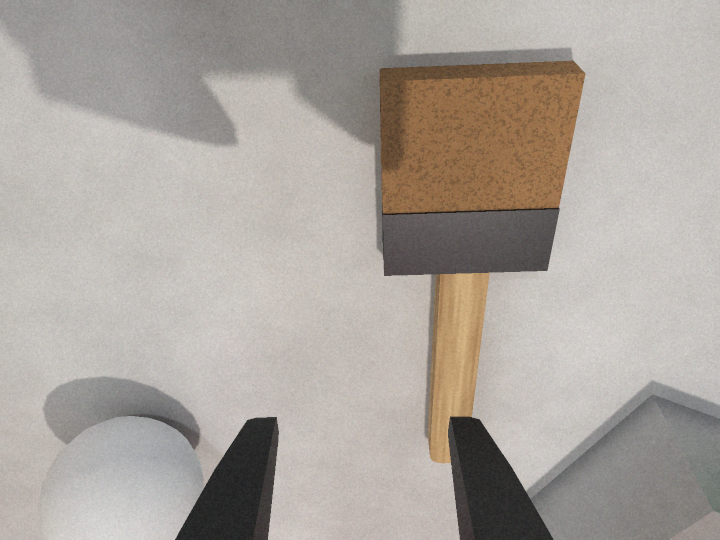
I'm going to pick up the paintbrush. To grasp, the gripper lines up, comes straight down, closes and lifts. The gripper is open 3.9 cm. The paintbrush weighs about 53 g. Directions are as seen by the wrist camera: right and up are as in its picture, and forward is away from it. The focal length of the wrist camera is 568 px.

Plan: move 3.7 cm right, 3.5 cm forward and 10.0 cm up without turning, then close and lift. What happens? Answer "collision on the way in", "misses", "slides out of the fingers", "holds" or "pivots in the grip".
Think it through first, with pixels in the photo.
Open fingertips: (422, 44) and (558, 44)
Their height above the table: 0.7 cm
Way in: clear.
Between the pads: nothing. They close 0.4 cm to the side of it.
Answer: misses
